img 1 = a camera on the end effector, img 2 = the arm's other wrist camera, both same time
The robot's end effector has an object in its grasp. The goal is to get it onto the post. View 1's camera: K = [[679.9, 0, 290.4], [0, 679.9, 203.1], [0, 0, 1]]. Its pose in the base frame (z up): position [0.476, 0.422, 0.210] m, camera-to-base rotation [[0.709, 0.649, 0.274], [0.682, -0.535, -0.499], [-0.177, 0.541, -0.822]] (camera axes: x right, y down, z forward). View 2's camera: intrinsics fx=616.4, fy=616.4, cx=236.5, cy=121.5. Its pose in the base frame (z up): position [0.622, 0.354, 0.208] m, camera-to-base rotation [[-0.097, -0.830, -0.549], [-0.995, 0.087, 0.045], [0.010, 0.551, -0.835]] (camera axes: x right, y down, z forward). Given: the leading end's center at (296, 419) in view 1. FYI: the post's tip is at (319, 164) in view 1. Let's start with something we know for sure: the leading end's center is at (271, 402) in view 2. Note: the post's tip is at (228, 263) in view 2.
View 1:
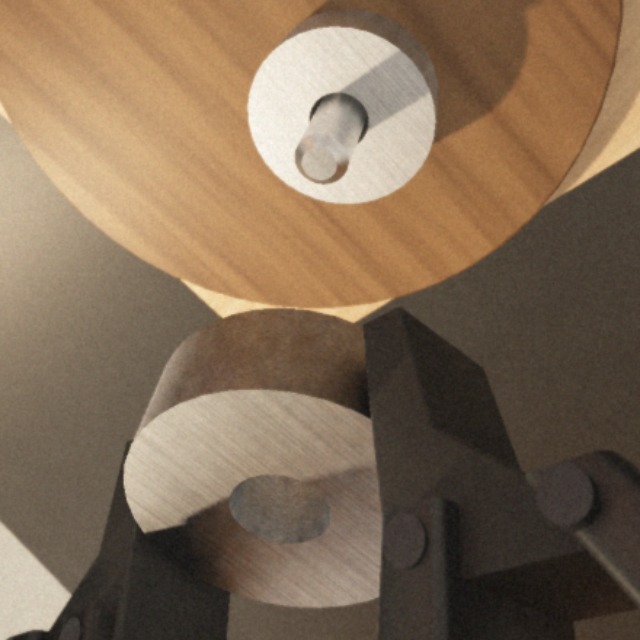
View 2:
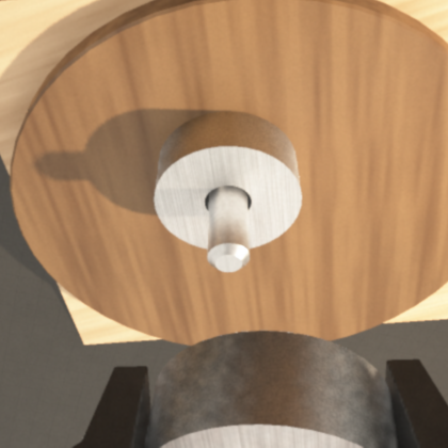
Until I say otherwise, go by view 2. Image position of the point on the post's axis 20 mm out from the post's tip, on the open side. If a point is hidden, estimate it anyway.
(229, 336)

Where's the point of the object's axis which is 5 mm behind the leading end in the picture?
(270, 430)

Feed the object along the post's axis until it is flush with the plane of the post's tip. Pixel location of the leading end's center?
(259, 212)

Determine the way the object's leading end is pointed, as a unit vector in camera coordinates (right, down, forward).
[0.07, -0.58, 0.81]

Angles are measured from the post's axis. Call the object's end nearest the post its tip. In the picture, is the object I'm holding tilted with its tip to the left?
No

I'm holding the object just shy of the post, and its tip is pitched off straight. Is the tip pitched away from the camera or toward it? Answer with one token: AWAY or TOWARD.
AWAY

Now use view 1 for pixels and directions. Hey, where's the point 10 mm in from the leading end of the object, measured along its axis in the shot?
(285, 477)

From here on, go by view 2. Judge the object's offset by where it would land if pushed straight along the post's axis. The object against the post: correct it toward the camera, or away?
away

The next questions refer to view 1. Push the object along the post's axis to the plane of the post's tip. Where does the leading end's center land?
(347, 250)

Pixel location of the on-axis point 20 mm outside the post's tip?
(294, 218)

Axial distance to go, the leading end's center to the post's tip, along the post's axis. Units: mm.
44.4 mm

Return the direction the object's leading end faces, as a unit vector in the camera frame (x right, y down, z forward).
[0.14, -0.48, 0.87]
